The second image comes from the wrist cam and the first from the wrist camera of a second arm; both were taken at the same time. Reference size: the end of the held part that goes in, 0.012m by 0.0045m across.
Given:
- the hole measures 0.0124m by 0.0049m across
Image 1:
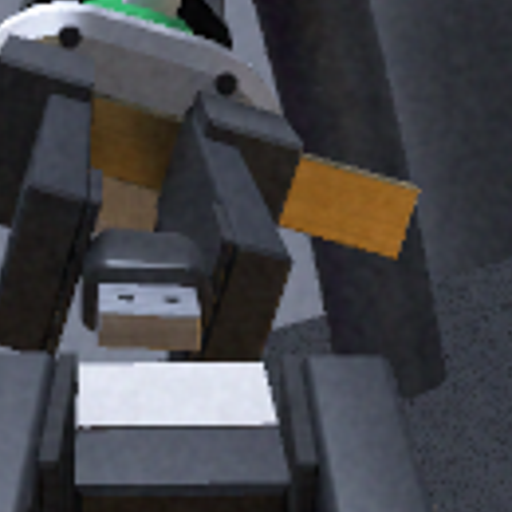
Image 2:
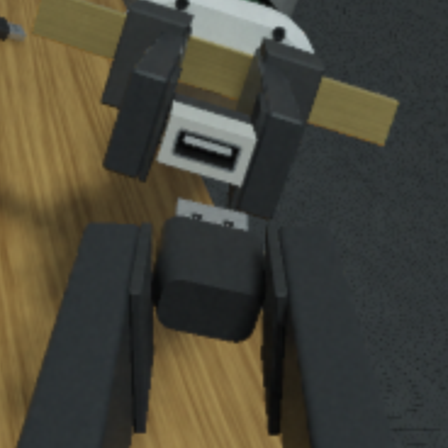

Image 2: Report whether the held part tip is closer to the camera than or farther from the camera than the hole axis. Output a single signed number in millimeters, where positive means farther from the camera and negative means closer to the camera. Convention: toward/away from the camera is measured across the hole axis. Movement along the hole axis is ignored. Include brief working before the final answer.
Image 2: tip at [209, 217], hole at [206, 150]
Image 1: tip at [149, 331], hole at [171, 409]
Let g be the gap along the axis, d the offset away from image 2's camera, and s the offset to the right in image 2
s ≈ -0.2 mm
In image 2 it looks 11.4 mm out along the axis: 0.25 g + 0.97 d = 11.4
In image 1 it looks 9.2 mm out along the axis: 0.46 g - 0.8 d + 0.38 s = 9.2
Solving: g = 28.0 mm, d = 4.5 mm
=> 4.5
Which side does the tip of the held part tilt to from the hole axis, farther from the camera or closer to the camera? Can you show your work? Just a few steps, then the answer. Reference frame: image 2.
If it were straight, the held part would be seen about 19° from end-on
It's seen about 24° from end-on
Its back end leans 24 - 19 = 5° farther from the camera, so its tip points closer to the camera
=> closer
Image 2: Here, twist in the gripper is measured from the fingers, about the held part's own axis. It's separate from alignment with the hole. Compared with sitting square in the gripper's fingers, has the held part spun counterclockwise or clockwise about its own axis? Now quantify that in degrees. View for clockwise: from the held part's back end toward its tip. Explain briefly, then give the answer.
Across its tip, its midline runs from [174, 209] to [243, 225]
Square in the fingers, that would run from [173, 216] to [244, 217]
So it's rolled about 14° clockwise
=> 14 degrees clockwise
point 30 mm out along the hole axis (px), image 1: [160, 292]
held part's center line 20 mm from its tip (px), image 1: [144, 283]
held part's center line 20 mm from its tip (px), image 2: [208, 272]
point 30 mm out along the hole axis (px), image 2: [209, 195]
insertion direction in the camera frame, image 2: [-0.04, -0.12, 0.99]
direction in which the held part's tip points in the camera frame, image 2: [-0.01, -0.21, 0.98]
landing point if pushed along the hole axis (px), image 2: [206, 172]
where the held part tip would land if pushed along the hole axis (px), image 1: [156, 447]
